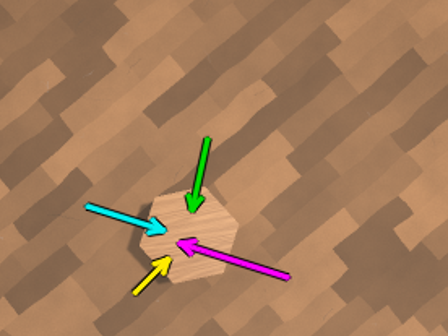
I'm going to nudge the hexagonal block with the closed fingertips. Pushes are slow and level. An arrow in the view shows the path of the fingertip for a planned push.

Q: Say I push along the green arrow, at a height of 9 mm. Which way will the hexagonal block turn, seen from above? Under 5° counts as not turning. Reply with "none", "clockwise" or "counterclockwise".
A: none
